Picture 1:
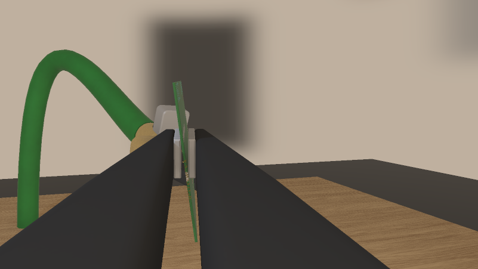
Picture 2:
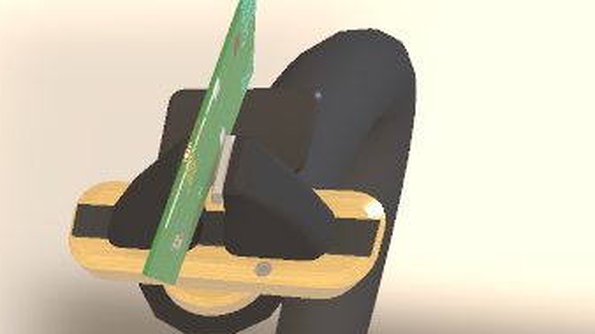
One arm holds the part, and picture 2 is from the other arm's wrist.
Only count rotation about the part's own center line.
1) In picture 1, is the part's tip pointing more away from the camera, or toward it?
away
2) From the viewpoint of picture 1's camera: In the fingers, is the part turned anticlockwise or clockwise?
anticlockwise
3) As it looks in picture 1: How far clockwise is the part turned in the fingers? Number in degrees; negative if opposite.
-7.5
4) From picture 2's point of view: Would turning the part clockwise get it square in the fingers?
no
